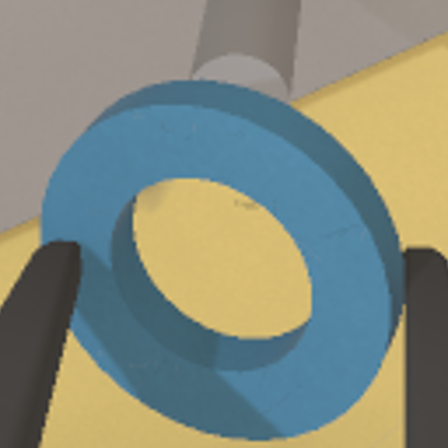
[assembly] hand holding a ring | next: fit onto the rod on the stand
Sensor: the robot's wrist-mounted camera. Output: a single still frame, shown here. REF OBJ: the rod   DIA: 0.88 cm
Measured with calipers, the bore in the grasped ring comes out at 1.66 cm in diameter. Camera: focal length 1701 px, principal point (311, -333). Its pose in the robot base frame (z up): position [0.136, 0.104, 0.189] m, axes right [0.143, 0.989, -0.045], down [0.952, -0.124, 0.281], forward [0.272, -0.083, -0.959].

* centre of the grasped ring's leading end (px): (229, 245)
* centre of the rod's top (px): (237, 101)
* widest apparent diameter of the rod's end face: 104 px
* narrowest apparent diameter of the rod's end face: 92 px
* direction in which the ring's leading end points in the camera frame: [0.33, -0.26, 0.91]
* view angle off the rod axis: 31.1°
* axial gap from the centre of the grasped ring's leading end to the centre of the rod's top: 12.0 mm
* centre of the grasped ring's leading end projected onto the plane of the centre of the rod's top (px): (242, 159)
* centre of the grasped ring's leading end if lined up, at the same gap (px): (224, 182)
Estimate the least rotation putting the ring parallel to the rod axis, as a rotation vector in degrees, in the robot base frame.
[-17, 3, 0]
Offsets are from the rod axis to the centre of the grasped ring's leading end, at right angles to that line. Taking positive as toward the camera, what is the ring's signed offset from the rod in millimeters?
-5.5 mm
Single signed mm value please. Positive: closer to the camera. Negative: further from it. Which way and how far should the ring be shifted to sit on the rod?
5.5
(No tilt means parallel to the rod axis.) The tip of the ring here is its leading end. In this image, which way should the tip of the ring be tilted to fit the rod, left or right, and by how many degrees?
Left, 16.7 degrees
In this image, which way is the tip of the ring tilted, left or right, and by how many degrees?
Right, 16.7 degrees
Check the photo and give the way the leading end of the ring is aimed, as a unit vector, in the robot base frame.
[0.05, 0.29, -0.96]
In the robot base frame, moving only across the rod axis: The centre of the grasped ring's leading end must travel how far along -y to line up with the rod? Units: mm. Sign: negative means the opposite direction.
-0.5
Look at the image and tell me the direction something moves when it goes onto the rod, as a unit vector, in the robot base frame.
[0.00, 0.00, -1.00]
